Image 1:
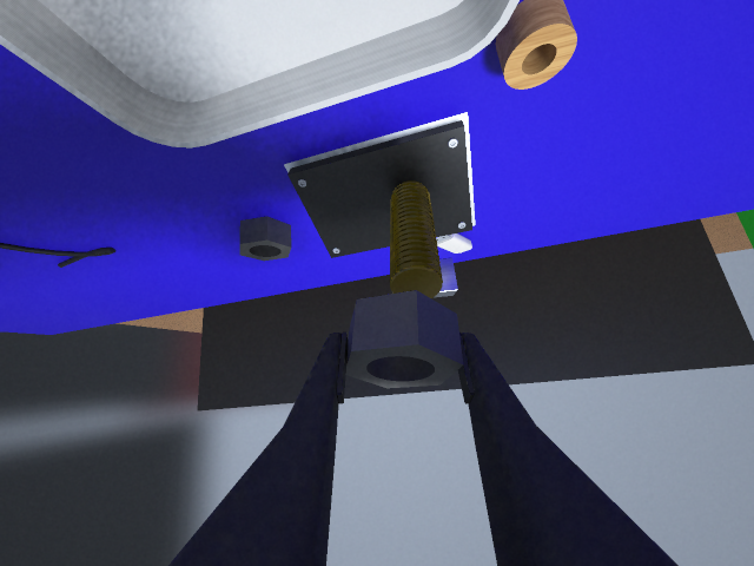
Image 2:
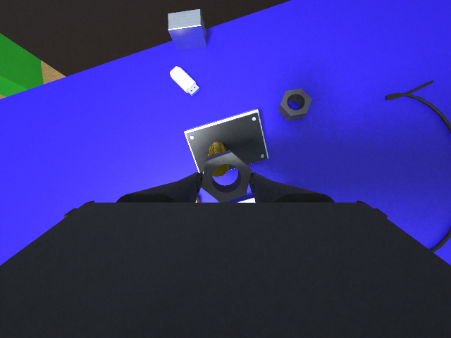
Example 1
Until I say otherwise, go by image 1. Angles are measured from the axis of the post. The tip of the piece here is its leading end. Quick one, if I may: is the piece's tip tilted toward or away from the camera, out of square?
Toward

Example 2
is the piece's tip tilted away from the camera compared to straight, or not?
no

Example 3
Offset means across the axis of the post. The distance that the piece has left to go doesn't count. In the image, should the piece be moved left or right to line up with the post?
Right
